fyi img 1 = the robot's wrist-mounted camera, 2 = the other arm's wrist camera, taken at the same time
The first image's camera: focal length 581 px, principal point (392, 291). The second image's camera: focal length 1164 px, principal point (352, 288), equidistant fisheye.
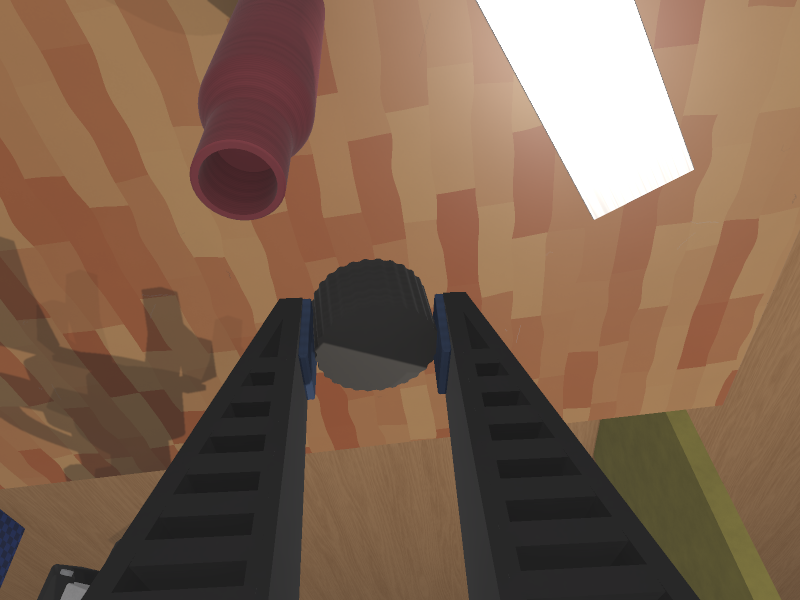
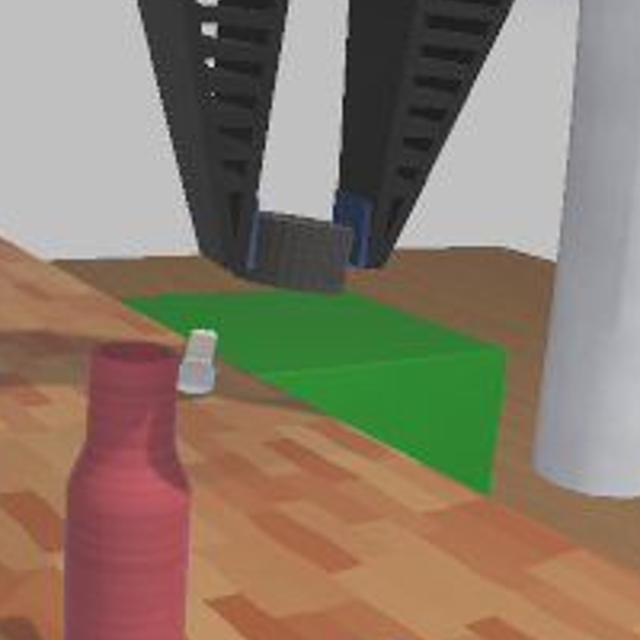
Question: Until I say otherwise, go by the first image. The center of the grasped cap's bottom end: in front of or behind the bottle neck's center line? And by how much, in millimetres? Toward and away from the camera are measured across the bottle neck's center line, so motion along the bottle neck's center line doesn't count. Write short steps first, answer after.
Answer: The first image: leading end at (369, 304), bottle neck at (238, 183)
The second image: leading end at (287, 282), bottle neck at (134, 351)
Let g be the gap along the axis, d the offset away from the first image's camera, and s the offset to the right in the first image
s ≈ 30.9 mm
In the first image it looks 17.1 mm out along the axis: 0.56 g + 0.81 d - 0.17 s = 17.1
In the second image it looks 16.9 mm out along the axis: 0.96 g - 0.26 d + 0.04 s = 16.9
Solving: g = 20.0 mm, d = 13.7 mm
Answer: 13.7 mm behind
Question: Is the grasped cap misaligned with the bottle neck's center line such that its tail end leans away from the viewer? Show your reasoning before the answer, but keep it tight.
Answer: Leading end at (369, 304)
10 mm back along its center line: (375, 336)
If it were straight, that would be at (370, 337)
The difference has a component of 1.7 px toward the viewer
At about 3.34 px/mm, that's 1.7 / 3.34 = 0.5 mm
Its tail end leans asin(0.5 / 10) = 3° that way, so its leading end points away from the viewer
Answer: no
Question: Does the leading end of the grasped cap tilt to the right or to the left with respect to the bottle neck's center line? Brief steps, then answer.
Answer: Leading end at (369, 304)
10 mm back along its center line: (375, 336)
If it were straight, that would be at (370, 337)
The difference has a component of 4.7 px to the right
At about 4.8 px/mm, that's 4.7 / 4.8 = 1.0 mm
Its tail end leans asin(1.0 / 10) = 6° that way, so its leading end points to the left
Answer: left
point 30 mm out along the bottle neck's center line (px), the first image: (214, 273)
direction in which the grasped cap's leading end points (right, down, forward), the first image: [-0.15, -0.65, 0.74]
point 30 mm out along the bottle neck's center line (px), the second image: (141, 221)
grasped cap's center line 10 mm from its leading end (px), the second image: (294, 237)
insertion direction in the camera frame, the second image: [-0.09, 0.98, 0.20]
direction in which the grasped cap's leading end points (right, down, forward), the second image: [-0.17, 0.98, 0.12]
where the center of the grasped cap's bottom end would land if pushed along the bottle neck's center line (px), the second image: (279, 369)
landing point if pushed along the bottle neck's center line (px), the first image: (367, 246)
